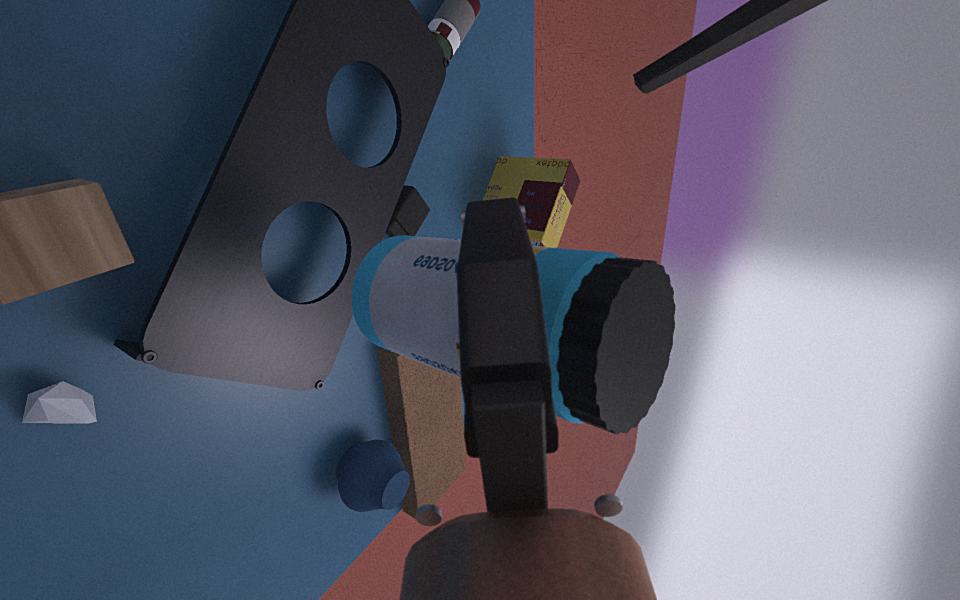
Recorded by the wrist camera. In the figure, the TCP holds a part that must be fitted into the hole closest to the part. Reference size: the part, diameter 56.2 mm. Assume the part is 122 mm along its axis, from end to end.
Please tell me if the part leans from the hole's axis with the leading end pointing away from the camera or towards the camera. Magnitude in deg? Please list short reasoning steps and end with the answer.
If it were straight, the part would be seen about 49° from end-on
It's seen about 37° from end-on
Its rear end leans 49 - 37 = 12° towards the camera, so its leading end points away from the camera
So: 12 degrees away
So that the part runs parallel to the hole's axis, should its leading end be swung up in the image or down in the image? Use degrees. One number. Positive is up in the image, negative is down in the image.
+2
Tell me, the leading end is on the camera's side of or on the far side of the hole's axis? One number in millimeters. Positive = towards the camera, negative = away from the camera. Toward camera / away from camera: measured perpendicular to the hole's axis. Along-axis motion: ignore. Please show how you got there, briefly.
Leading end at (400, 292), hole at (310, 254)
Gap along the axis ≈ 71.3 mm
Pushed straight in, it lands at (309, 267)
Its miss has a component of 2.9 px away from the camera
Scale that way ≈ 1.47 px/mm
Offset = 2.9 / 1.47 = 2.0 mm
So: -2.0
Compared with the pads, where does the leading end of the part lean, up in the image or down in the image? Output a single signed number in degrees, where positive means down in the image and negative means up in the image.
+8
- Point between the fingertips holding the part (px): (500, 290)
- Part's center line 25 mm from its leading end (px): (433, 300)
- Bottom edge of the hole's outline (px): (297, 303)
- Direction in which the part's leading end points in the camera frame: [-0.71, -0.15, 0.69]
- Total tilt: 12 degrees
